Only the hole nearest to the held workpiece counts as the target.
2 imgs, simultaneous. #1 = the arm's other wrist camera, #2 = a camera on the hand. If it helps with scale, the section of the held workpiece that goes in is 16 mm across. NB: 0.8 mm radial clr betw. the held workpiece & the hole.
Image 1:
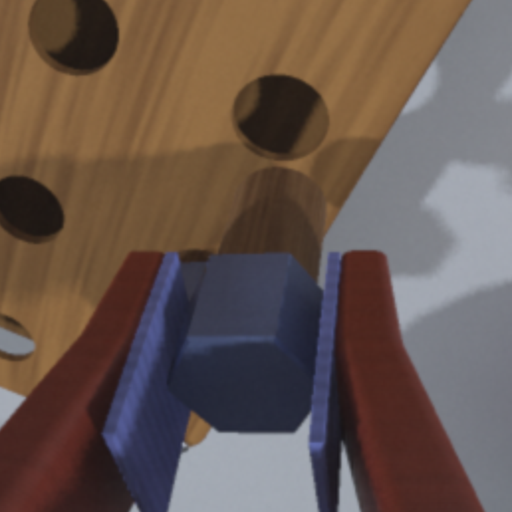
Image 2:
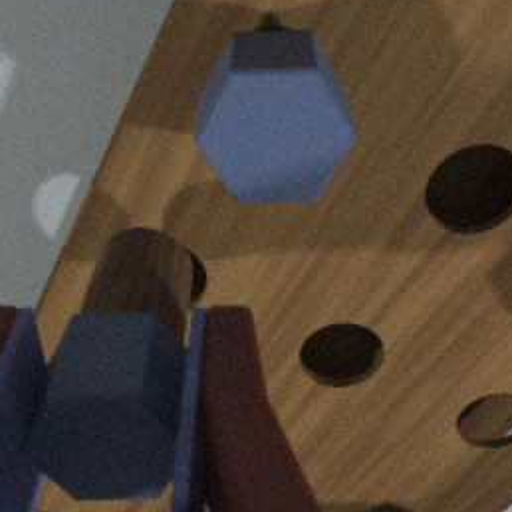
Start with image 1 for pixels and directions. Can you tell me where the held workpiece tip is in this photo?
(280, 206)
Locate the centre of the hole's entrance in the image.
(279, 119)
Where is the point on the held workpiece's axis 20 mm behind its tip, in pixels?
(264, 284)
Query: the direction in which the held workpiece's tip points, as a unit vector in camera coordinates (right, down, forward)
[0.00, -0.64, 0.77]
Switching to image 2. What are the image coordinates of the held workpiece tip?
(145, 268)
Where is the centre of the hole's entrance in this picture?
(161, 279)
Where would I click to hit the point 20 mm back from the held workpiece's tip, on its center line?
(128, 345)
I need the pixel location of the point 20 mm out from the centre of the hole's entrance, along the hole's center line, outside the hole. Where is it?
(148, 348)
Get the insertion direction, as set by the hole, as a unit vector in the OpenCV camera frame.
[0.00, -0.62, 0.79]
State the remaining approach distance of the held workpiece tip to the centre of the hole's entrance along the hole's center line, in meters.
0.012 m
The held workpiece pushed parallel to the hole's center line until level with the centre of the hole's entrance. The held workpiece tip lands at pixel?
(153, 231)
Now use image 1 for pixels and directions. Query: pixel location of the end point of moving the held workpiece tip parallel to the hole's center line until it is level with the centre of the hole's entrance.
(288, 169)
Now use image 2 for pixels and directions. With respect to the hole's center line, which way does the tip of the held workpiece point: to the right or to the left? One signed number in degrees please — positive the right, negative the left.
0
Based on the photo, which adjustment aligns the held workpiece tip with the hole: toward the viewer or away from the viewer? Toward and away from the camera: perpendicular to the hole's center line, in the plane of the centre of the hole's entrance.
away
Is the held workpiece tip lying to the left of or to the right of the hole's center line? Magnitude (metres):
0.003 m left
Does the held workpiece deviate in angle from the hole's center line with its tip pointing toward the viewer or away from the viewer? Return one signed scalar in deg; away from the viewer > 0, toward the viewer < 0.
0
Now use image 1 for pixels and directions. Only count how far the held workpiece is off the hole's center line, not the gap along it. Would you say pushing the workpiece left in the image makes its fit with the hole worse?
No
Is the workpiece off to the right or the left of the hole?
It's off to the right.
